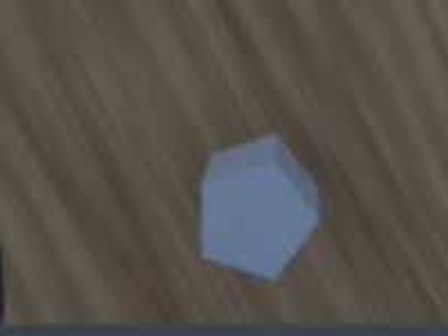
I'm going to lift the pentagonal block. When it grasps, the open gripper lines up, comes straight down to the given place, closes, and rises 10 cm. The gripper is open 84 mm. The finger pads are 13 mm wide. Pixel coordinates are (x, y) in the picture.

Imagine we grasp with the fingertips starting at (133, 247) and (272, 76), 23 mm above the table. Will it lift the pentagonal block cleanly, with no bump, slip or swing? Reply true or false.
false
